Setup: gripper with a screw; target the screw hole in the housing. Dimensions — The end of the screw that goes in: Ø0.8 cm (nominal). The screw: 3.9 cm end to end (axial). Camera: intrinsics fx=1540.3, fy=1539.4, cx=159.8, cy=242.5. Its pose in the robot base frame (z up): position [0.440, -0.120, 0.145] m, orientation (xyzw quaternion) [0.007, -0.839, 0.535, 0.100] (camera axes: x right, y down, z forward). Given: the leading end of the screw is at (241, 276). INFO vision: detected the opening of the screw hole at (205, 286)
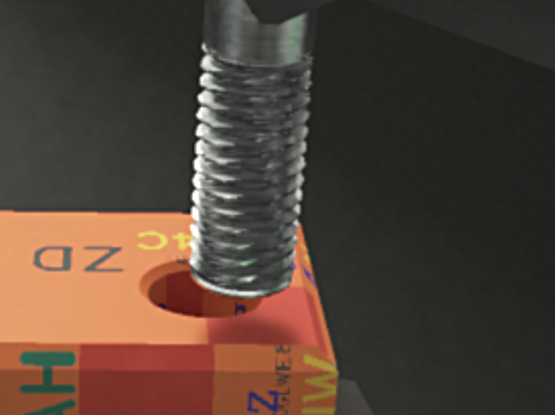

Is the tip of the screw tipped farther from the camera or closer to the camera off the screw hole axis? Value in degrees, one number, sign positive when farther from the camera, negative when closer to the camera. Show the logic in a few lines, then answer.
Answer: Tip at (241, 276)
10 mm back along its center line: (250, 153)
If it were straight, that would be at (247, 152)
The difference has a component of 0.5 px closer to the camera
At about 5.15 px/mm, that's 0.5 / 5.15 = 0.1 mm
Its rear end leans asin(0.1 / 10) = 1° that way, so its tip points farther from the camera
Answer: 1

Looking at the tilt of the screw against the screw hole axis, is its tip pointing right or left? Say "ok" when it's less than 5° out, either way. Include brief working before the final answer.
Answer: Tip at (241, 276)
10 mm back along its center line: (250, 153)
If it were straight, that would be at (247, 152)
The difference has a component of 2.6 px right
At about 13.88 px/mm, that's 2.6 / 13.88 = 0.2 mm
Its rear end leans asin(0.2 / 10) = 1° that way, so its tip points left
Answer: ok

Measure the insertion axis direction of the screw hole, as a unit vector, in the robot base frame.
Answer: [-0.15, 0.00, -0.99]

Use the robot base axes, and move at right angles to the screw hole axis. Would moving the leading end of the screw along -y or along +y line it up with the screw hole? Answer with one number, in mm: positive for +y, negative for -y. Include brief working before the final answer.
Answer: Move right ≈ -2.7 mm, along [-0.98, 0.15, 0.15]
Move farther from the camera ≈ 5.0 mm, along [-0.15, -0.99, 0.02]
y: -2.7 × 0.15 + 5.0 × -0.99 = -5.4 mm
Answer: -5.4

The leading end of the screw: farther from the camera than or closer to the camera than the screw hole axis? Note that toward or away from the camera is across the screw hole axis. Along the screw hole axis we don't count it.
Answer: Closer

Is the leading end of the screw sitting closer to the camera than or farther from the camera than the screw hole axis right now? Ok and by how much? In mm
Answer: 5.0 mm closer

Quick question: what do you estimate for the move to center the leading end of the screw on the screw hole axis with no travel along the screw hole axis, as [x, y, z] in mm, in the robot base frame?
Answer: [1.9, -5.4, -0.3]

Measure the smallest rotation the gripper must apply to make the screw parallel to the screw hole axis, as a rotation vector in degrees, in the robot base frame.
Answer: [1, 1, 0]

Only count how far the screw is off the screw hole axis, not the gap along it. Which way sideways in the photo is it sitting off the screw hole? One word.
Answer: right
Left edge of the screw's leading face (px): (190, 273)
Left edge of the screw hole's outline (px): (147, 284)
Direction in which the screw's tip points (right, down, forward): [-0.04, 0.90, 0.44]
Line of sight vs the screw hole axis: 63°
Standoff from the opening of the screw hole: 3.5 mm
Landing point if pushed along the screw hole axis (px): (239, 318)
